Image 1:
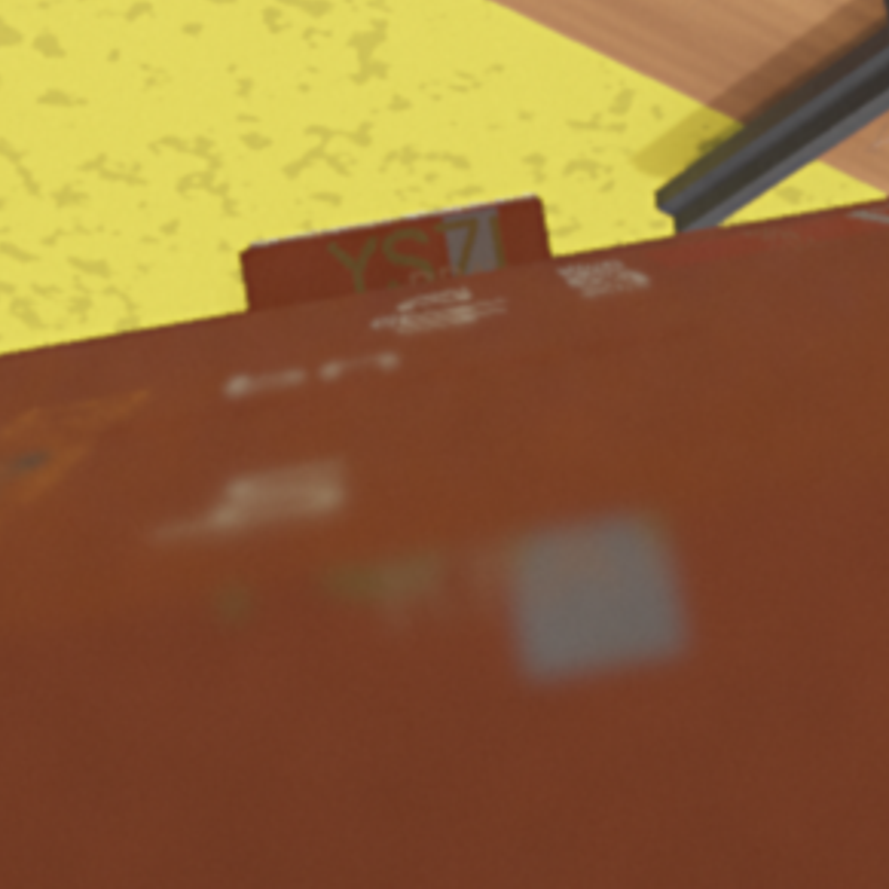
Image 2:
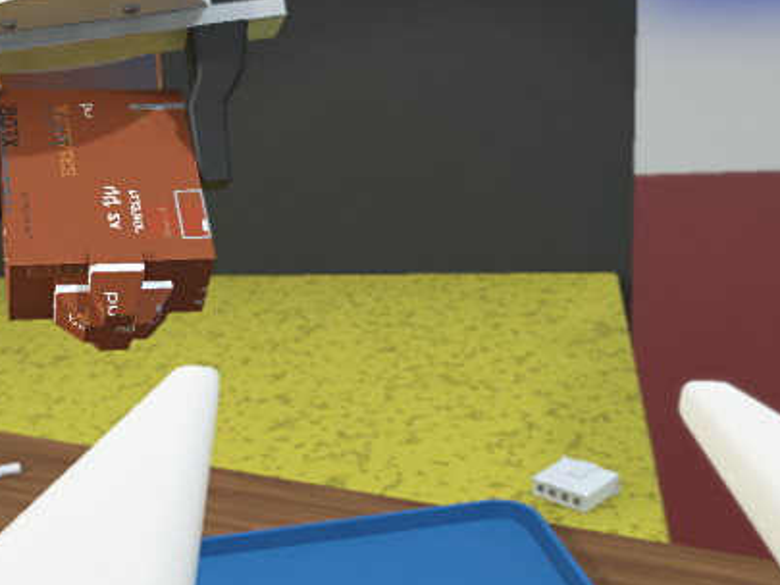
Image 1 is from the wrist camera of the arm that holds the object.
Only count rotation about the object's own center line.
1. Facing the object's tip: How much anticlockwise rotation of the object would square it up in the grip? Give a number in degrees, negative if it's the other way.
10
